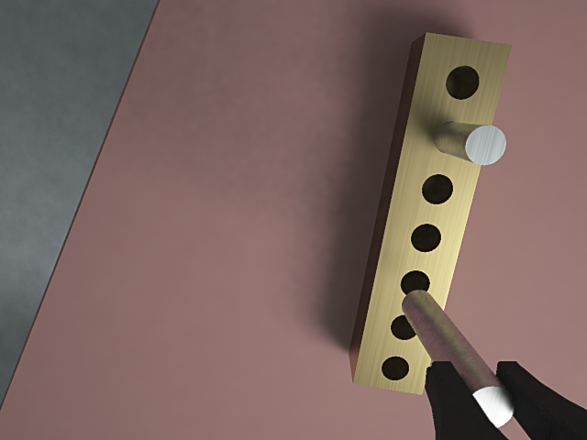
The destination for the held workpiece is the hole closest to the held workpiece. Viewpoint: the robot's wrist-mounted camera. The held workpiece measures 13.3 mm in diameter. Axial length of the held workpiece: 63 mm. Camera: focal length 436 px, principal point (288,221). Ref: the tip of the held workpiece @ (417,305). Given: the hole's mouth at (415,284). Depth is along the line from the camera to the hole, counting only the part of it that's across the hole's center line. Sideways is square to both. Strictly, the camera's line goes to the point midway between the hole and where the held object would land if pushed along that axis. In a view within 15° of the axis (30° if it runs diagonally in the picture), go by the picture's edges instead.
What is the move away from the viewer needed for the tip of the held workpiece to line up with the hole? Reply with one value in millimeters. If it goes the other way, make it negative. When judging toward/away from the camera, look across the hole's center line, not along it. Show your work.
Tip at (417,305), hole at (415,284)
Gap along the axis ≈ 26.3 mm
Pushed straight in, it lands at (404,280)
Its miss has a component of 7.9 px toward the viewer
Scale that way ≈ 2.01 px/mm
Offset = 7.9 / 2.01 = 3.9 mm
Final answer: 3.9
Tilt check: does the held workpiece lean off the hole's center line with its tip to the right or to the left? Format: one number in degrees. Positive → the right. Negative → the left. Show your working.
Tip at (417,305)
50 mm back along its center line: (469,378)
If it were straight, that would be at (456,378)
The difference has a component of 10.9 px to the right
At about 3.45 px/mm, that's 10.9 / 3.45 = 3.2 mm
Its tail end leans asin(3.2 / 50) = 4° that way, so its tip points to the left
Final answer: -4
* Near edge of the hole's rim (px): (408,272)
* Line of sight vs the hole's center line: 26°
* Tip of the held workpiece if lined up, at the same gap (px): (429,309)
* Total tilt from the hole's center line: 4°
